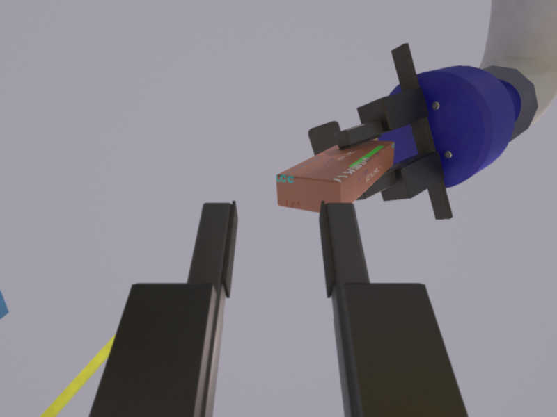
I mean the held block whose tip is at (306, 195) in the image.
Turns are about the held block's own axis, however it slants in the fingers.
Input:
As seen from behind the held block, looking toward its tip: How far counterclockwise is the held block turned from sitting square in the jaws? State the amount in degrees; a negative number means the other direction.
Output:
20
